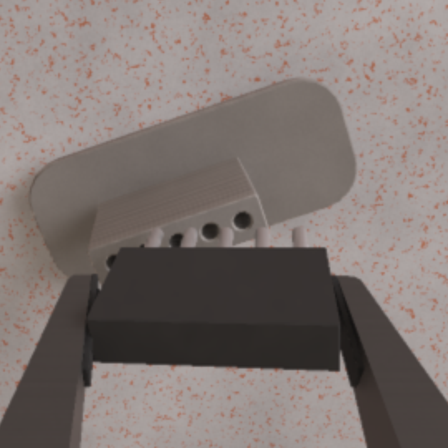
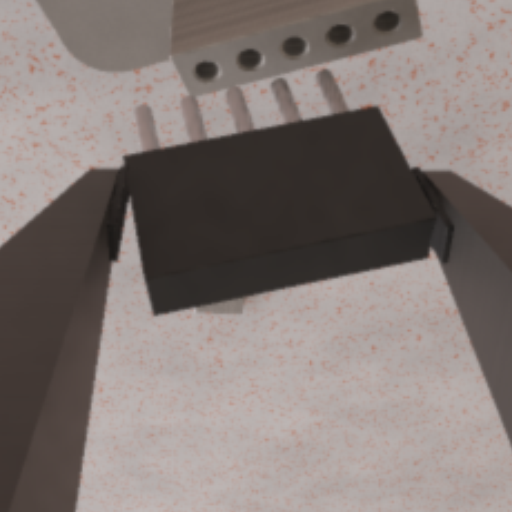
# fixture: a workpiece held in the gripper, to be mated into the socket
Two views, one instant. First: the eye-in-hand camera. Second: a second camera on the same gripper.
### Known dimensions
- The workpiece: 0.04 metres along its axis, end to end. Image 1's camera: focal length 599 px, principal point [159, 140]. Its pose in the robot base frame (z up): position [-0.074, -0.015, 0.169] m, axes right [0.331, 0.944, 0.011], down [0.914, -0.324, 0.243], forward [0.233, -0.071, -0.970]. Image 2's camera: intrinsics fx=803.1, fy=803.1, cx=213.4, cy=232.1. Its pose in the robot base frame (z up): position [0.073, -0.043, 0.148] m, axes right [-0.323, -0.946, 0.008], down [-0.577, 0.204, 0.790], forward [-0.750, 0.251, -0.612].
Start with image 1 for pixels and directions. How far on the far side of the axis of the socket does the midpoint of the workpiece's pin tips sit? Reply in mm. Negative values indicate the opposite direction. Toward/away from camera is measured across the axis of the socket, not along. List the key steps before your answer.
Image 1: leading end at [226, 233], socket at [178, 242]
Image 2: leading end at [233, 94], socket at [294, 48]
Let g be the gap along the axis, d the offset away from image 1's camera, and s the offset to the right in image 1
s ≈ 11.3 mm
In image 1 it looks -1.0 mm out along the axis: 0.41 g + 0.91 d - 0.09 s = -1.0
In image 2 it looks 6.3 mm out along the axis: 0.64 g - 0.77 d + 0.02 s = 6.3
Solving: g = 6.2 mm, d = -2.8 mm
Answer: -2.8
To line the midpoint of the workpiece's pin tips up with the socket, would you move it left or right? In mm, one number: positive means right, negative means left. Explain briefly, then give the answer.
Leading end at [226, 233], socket at [178, 242]
Gap along the axis ≈ 6.2 mm
Pushed straight in, it lands at [223, 223]
Its miss has a component of 47.9 px right
Scale that way ≈ 4.24 px/mm
Offset = 47.9 / 4.24 = 11.3 mm
Answer: -11.3
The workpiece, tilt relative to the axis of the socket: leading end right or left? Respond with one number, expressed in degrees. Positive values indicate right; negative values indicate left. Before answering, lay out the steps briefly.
Leading end at [226, 233]
30 mm back along its center line: [215, 310]
If it were straight, that would be at [246, 300]
The difference has a component of 32.7 px left
At about 5.64 px/mm, that's 32.7 / 5.64 = 5.8 mm
Its tail end leans asin(5.8 / 30) = 11° that way, so its leading end points right
Answer: 11
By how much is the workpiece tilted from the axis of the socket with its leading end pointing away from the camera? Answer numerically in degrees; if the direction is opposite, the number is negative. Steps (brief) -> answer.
Leading end at [226, 233]
30 mm back along its center line: [215, 310]
If it were straight, that would be at [246, 300]
The difference has a component of 5.8 px away from the camera
At about 5.07 px/mm, that's 5.8 / 5.07 = 1.1 mm
Its tail end leans asin(1.1 / 30) = 2° that way, so its leading end points toward the camera
Answer: -2
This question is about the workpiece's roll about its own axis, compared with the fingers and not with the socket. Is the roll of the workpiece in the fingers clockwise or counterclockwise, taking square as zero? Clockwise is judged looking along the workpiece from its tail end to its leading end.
Counterclockwise
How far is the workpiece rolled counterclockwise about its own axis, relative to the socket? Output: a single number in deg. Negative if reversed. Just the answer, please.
-14
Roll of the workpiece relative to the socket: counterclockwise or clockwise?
Clockwise
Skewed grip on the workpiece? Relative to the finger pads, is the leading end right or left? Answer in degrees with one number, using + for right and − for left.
10
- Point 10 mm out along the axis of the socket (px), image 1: [180, 261]
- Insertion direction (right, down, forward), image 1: [-0.01, -0.24, 0.97]
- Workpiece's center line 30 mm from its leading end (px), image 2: [275, 218]
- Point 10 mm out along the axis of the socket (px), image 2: [299, 87]
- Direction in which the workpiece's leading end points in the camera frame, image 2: [-0.19, -0.73, 0.66]
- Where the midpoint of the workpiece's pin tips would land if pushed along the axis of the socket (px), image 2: [232, 70]
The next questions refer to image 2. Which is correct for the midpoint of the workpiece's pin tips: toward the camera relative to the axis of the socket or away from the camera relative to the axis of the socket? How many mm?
Away, 3.7 mm
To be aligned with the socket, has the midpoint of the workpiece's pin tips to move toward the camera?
Yes
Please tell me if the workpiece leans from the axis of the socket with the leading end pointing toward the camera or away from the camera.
Away
